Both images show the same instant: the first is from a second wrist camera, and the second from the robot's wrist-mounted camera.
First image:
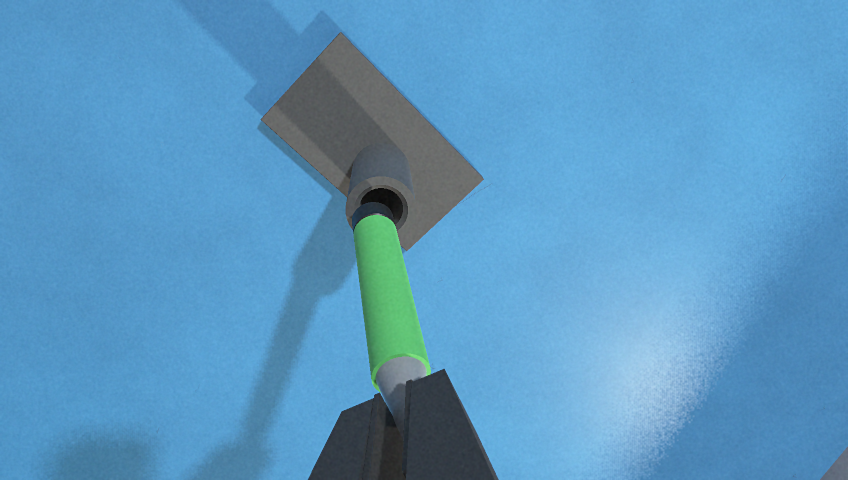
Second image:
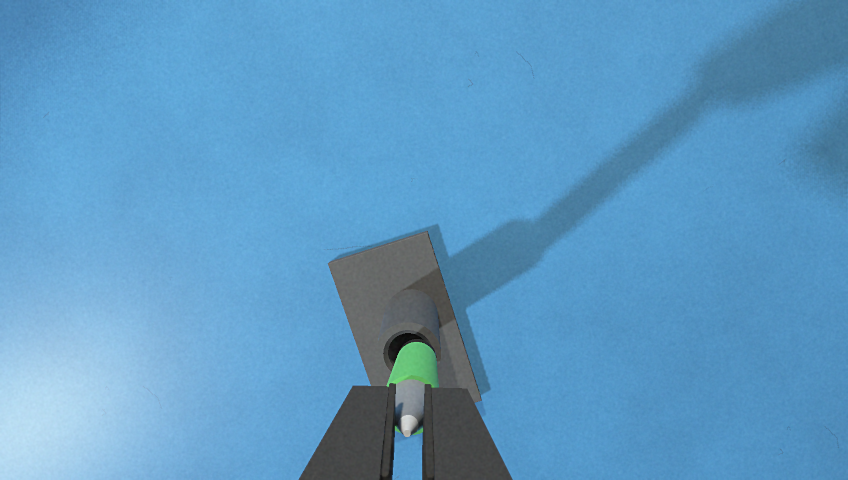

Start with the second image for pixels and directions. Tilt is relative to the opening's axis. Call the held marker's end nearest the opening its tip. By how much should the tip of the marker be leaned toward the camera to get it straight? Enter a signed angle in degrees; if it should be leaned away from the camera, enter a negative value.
12°
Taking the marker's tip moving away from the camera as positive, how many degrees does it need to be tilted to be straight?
-12°
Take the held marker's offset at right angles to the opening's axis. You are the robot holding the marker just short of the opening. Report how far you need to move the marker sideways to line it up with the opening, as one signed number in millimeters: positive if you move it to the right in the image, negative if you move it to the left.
-3 mm
